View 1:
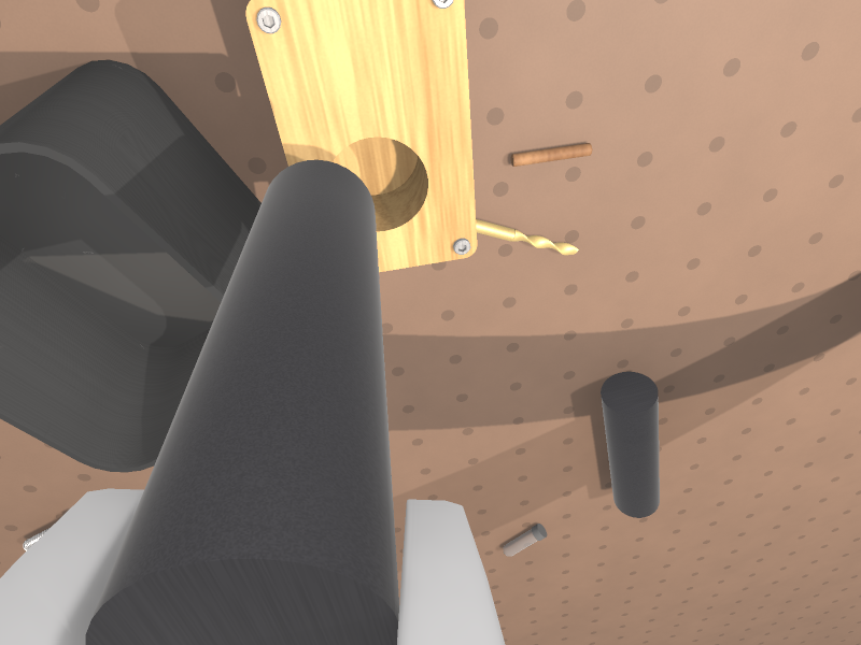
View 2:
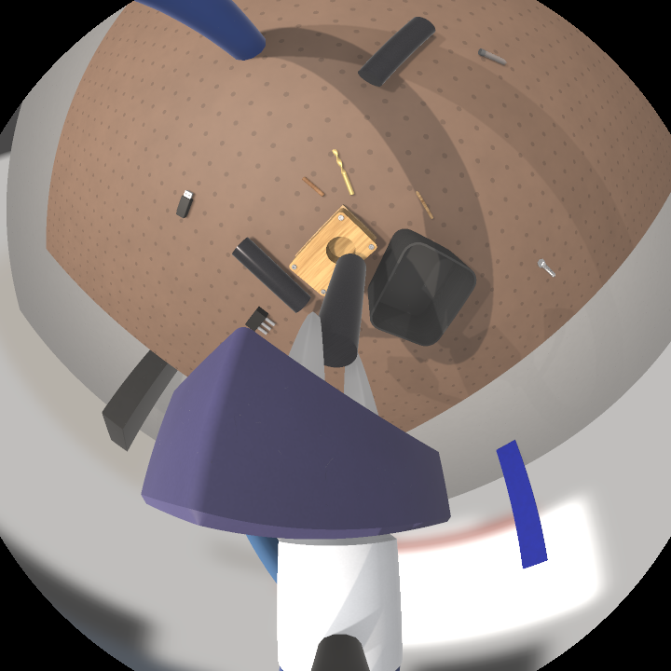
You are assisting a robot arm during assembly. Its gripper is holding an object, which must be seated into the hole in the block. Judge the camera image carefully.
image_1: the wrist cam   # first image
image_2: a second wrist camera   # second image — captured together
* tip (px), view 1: (320, 214)
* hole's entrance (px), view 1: (377, 187)
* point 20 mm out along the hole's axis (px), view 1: (382, 218)
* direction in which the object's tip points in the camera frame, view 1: [-0.11, -0.54, 0.83]
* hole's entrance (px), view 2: (340, 250)
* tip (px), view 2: (350, 267)
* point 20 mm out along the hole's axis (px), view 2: (339, 256)
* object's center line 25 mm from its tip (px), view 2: (348, 278)
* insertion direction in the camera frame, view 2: [0.08, -0.58, 0.81]
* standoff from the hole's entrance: 15.6 mm
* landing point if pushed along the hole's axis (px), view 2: (351, 262)
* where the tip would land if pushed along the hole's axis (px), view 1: (320, 190)
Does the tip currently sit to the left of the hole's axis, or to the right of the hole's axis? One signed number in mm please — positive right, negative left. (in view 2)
12.8
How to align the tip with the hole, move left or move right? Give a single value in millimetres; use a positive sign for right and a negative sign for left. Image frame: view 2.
-12.8
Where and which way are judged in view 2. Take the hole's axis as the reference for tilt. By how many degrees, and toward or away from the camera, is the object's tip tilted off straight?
6.3 degrees, toward the camera.
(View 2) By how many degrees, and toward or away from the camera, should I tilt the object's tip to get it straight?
6.3 degrees, away from the camera.
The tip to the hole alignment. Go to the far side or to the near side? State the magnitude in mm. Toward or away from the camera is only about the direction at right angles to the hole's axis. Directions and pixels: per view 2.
12.2 mm to the near side
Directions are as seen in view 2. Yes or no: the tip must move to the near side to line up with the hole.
yes
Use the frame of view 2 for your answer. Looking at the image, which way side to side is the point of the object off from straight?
Right
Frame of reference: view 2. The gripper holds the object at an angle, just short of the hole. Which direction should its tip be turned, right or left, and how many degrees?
Left, 3.4 degrees
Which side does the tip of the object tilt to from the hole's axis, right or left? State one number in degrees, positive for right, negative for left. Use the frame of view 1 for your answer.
2.1
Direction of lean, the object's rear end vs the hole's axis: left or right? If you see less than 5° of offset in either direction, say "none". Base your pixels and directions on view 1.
none
